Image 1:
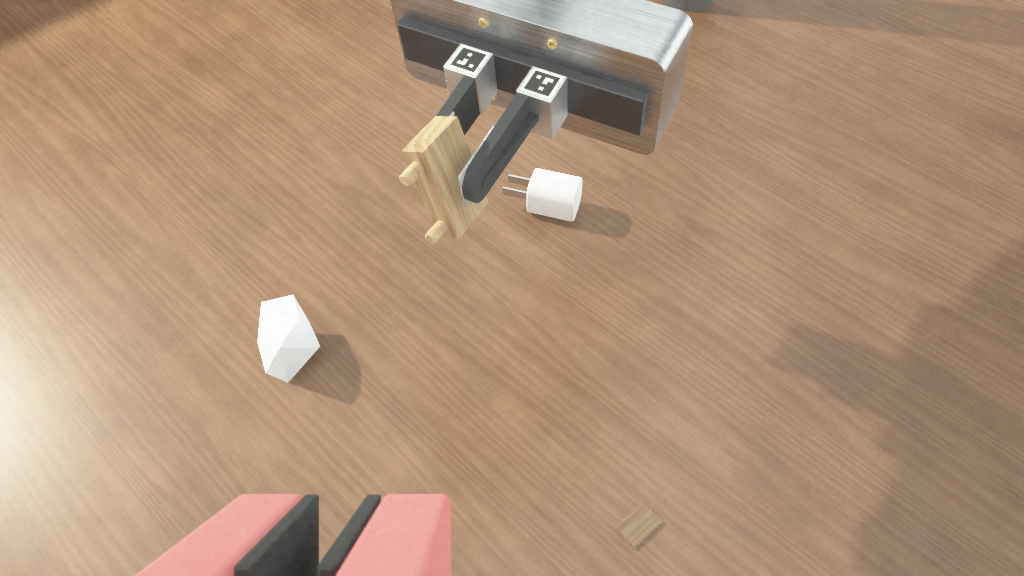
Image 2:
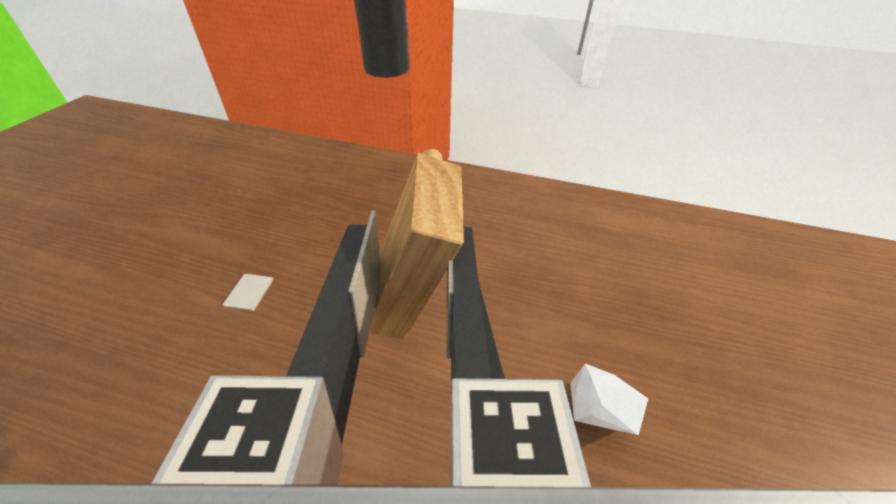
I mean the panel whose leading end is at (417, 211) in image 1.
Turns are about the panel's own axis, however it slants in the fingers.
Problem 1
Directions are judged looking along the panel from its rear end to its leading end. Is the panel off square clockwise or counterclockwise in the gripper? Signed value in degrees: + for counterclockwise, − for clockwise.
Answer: -20
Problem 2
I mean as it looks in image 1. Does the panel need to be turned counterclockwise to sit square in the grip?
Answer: No
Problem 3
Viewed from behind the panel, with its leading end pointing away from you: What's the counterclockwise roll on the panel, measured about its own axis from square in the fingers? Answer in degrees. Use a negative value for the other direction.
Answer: -20
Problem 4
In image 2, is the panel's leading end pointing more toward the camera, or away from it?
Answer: Away
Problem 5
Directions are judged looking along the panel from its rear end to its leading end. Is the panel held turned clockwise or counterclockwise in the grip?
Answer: Clockwise
